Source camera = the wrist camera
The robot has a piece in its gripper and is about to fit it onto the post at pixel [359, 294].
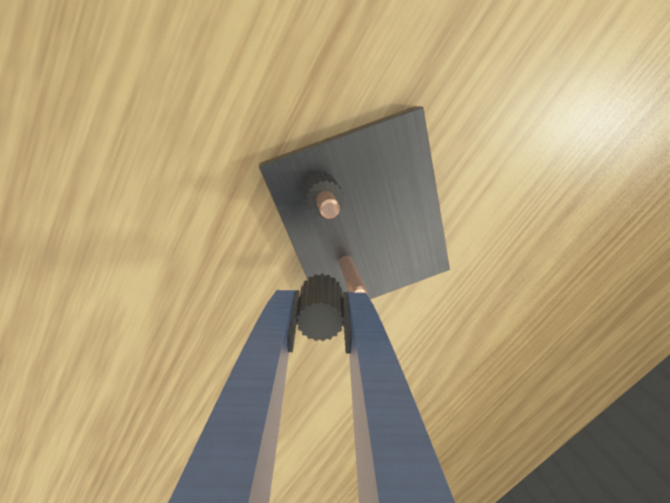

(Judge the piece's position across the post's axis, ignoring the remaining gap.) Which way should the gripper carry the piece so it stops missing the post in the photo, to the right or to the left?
It should carry it to the right.

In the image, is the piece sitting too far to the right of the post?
No

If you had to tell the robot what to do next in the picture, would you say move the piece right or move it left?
I'd say move it right.

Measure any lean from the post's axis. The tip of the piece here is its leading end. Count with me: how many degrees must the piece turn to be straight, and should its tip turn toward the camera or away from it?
3 degrees, toward the camera.

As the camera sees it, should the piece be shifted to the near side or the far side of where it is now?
the far side

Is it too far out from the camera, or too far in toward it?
Too far in toward the camera, 16 mm.

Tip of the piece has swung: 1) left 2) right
2

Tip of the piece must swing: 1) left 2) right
1
